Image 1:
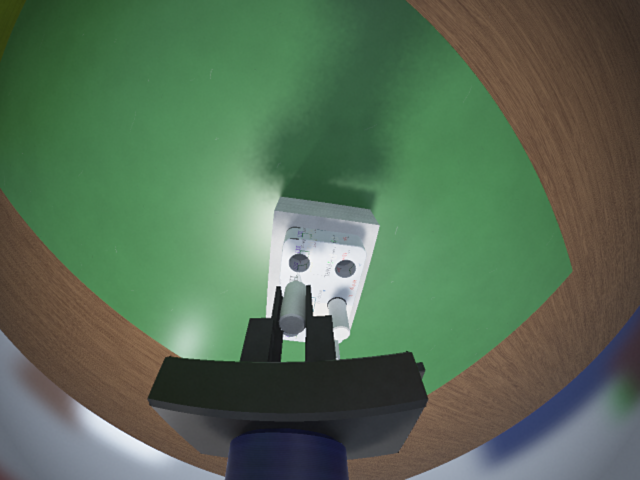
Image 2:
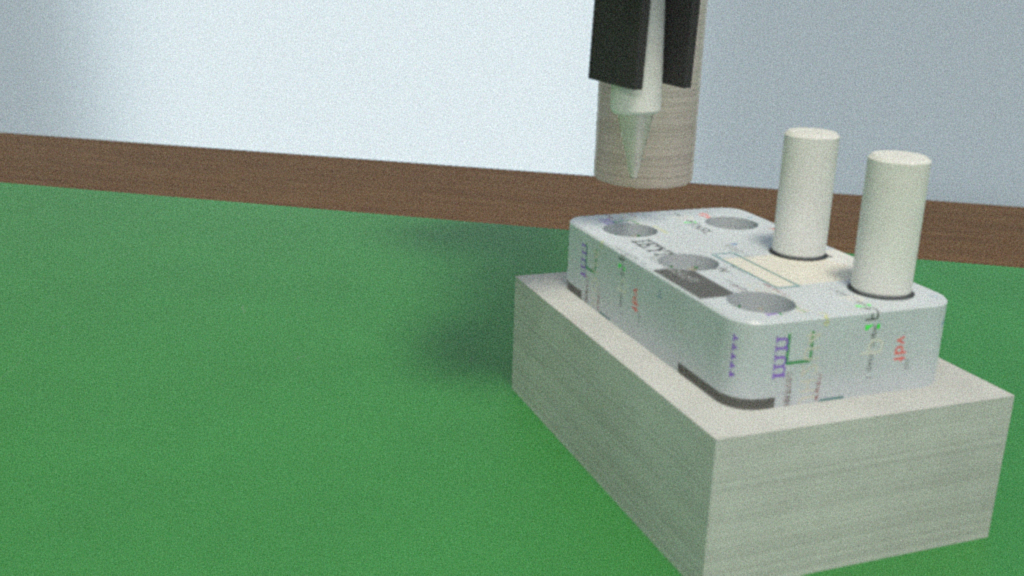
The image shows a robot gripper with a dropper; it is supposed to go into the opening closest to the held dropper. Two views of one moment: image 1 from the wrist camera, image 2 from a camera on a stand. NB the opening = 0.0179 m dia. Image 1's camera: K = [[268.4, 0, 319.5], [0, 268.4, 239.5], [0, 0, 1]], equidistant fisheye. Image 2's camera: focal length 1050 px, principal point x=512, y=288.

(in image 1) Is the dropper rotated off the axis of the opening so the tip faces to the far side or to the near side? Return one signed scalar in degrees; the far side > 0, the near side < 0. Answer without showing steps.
2
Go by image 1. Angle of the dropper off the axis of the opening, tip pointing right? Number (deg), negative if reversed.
1
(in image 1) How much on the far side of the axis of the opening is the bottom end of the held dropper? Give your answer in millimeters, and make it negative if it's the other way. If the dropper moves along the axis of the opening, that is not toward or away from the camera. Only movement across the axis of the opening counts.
-0.1
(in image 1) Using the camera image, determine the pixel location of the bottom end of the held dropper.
x=298, y=274
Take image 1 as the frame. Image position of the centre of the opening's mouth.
x=299, y=263
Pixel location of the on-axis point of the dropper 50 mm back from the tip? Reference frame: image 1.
x=293, y=316
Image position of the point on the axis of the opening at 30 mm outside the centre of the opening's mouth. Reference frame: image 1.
x=297, y=284
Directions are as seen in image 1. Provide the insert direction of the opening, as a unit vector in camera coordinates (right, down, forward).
[-0.02, -0.42, 0.91]
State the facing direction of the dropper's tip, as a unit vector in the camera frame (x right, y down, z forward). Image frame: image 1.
[-0.01, -0.39, 0.92]
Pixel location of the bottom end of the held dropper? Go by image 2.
x=633, y=177
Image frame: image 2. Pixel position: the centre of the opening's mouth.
x=630, y=229
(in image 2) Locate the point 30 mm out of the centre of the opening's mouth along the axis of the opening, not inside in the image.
x=636, y=137
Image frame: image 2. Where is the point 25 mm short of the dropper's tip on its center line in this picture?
x=635, y=98
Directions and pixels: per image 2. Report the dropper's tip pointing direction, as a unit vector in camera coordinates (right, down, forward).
[0.00, 0.96, 0.28]
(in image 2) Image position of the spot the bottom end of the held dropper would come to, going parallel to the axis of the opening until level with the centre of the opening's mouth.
x=630, y=229
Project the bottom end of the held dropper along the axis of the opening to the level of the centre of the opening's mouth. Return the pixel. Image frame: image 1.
x=299, y=263
